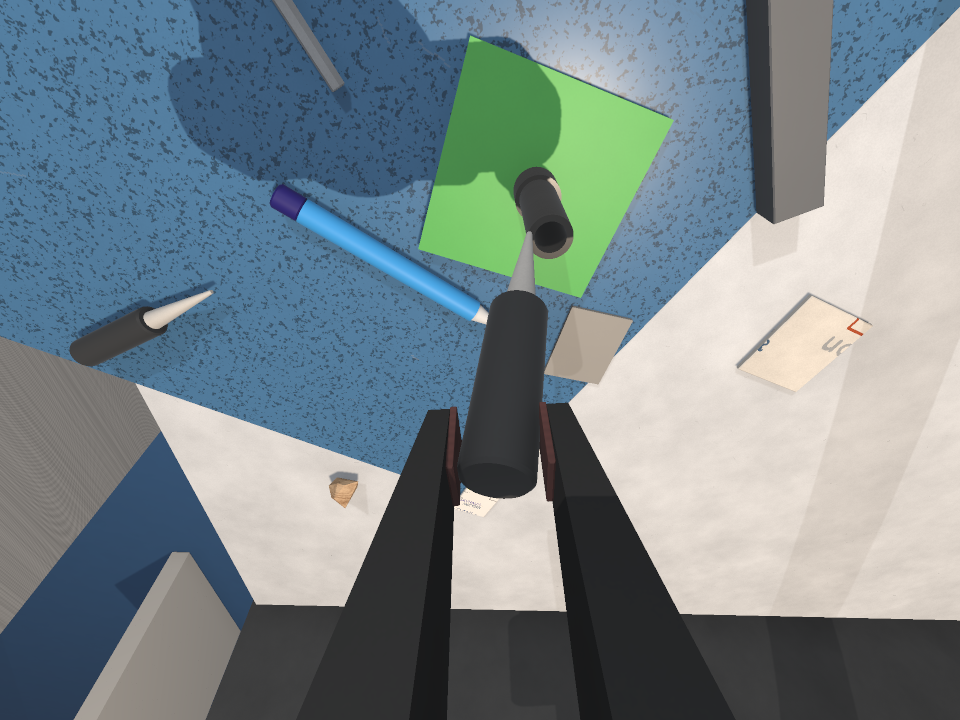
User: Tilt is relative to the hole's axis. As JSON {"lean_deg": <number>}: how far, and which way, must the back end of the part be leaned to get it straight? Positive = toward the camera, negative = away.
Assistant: {"lean_deg": 6}
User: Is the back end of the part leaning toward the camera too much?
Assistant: No
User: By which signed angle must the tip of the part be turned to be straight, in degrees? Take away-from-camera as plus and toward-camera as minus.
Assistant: +6°
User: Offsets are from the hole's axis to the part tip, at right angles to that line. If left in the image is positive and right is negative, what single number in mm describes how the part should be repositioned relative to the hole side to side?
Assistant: -7.3 mm
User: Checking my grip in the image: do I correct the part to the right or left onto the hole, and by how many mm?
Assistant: Right, 7.3 mm
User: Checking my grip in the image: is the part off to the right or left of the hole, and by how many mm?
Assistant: Left, 7.3 mm
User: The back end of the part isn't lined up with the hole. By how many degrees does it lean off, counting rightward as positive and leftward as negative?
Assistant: -11°
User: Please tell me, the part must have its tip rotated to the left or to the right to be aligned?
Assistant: To the left.
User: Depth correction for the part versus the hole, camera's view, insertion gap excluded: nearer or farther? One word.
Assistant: farther
